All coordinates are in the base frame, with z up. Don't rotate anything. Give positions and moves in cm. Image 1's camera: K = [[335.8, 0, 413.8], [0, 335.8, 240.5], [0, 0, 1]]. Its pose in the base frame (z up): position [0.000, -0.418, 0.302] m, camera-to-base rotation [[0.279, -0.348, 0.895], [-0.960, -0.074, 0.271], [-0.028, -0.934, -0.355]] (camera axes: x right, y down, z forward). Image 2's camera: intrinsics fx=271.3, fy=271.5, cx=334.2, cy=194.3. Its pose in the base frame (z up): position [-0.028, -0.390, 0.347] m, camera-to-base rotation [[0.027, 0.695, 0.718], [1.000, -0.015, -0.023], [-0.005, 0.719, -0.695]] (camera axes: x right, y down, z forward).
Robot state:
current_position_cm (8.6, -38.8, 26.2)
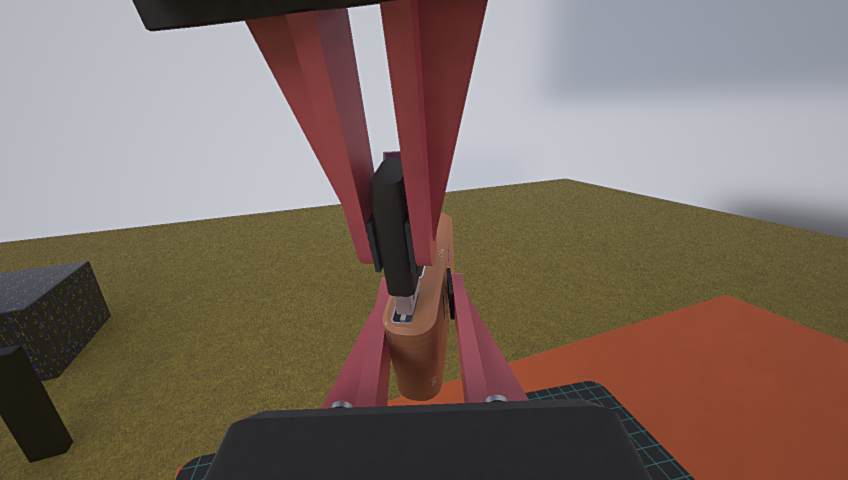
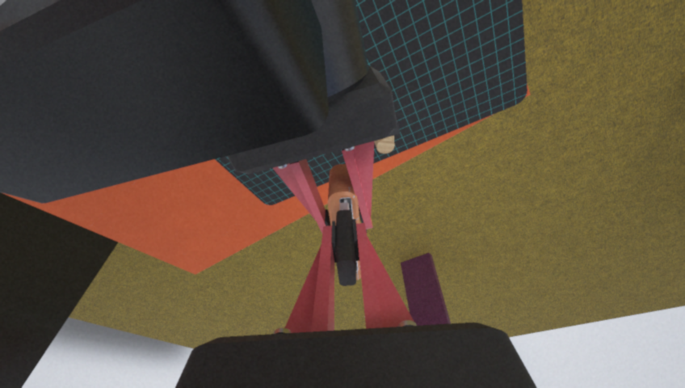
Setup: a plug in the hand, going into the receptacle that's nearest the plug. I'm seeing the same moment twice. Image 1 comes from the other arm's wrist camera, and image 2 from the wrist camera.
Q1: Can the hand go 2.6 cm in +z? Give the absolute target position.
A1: (8.6, -38.8, 28.8)
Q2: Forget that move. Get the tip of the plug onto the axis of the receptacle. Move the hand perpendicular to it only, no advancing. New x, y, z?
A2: (8.5, -38.7, 26.2)
